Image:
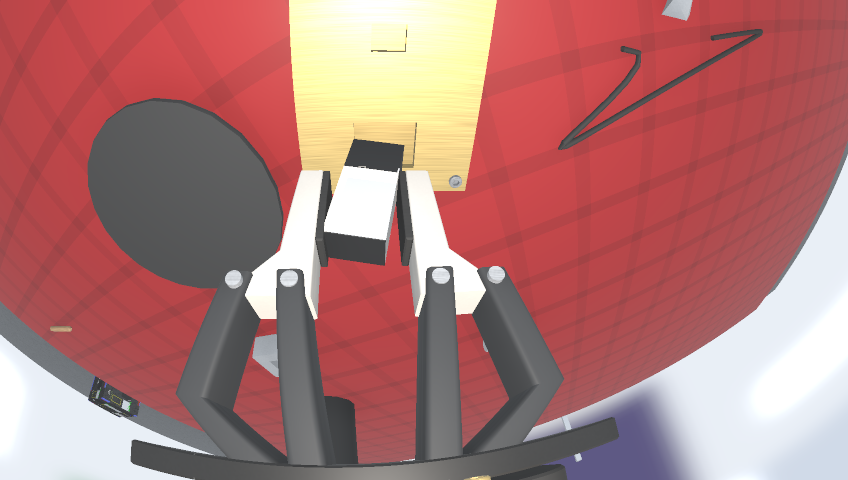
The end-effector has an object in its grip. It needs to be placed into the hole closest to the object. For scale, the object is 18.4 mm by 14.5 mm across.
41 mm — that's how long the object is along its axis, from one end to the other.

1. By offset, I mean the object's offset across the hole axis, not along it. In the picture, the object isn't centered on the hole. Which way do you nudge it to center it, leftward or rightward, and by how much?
Rightward, 3 mm
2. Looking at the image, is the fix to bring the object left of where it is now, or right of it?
The fix is to bring it right.
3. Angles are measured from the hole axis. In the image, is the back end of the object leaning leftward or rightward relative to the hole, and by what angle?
Leftward, 14°
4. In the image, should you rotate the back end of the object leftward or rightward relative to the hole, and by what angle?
Rightward, 14°
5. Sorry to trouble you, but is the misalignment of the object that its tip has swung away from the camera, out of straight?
No
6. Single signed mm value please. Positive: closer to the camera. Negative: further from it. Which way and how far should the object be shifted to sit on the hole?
-2
